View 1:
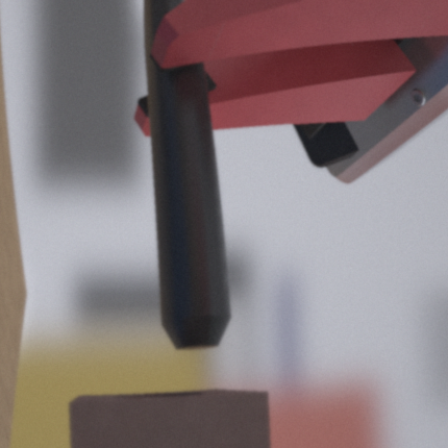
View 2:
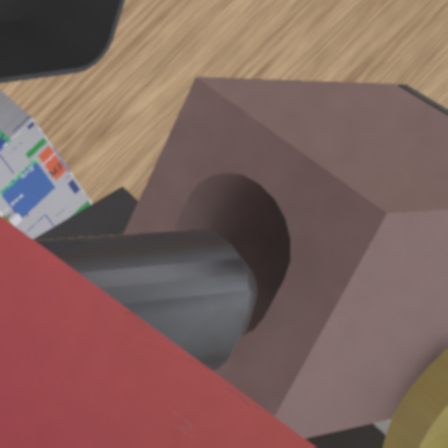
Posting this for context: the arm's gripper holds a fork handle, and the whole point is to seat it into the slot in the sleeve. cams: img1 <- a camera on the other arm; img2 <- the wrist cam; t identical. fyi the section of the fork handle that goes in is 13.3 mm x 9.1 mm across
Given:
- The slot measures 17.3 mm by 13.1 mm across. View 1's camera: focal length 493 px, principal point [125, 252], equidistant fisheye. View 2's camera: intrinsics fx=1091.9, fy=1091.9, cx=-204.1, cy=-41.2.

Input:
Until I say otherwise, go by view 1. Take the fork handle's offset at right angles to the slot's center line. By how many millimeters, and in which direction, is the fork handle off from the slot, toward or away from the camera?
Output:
1 mm away from the camera
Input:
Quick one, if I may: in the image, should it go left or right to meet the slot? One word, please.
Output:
left
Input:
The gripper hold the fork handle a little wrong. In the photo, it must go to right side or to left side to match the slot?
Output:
Left side
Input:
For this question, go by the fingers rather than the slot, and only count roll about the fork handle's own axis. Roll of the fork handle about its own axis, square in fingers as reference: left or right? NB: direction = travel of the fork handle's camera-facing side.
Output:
Right
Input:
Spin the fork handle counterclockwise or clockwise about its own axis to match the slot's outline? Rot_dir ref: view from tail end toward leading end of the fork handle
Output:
Clockwise
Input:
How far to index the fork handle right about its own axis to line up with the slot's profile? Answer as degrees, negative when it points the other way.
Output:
-10
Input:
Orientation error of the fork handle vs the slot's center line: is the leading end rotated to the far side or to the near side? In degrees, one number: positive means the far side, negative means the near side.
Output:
0
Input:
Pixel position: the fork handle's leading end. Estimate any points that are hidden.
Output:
[197, 348]
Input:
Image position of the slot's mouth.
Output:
[157, 395]
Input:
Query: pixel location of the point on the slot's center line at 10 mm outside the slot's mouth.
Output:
[154, 327]
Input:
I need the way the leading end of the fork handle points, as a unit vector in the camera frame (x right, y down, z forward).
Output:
[0.04, 0.97, -0.25]
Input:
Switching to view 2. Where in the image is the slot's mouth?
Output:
[224, 254]
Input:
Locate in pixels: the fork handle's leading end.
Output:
[228, 297]
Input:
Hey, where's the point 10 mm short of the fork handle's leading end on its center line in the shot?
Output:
[154, 305]
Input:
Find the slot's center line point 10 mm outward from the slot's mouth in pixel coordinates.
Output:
[156, 260]
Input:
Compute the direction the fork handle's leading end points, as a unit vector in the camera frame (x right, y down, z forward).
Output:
[0.86, 0.08, 0.50]
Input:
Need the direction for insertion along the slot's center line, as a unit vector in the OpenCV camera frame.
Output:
[0.86, 0.08, 0.50]
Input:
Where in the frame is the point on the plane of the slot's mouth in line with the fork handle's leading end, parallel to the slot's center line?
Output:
[273, 291]
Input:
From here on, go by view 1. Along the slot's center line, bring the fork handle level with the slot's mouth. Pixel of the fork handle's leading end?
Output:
[199, 392]
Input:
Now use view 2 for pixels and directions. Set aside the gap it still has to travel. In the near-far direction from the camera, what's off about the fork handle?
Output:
It's too near the camera.
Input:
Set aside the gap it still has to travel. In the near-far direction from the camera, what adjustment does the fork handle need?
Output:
Move it farther from the camera.
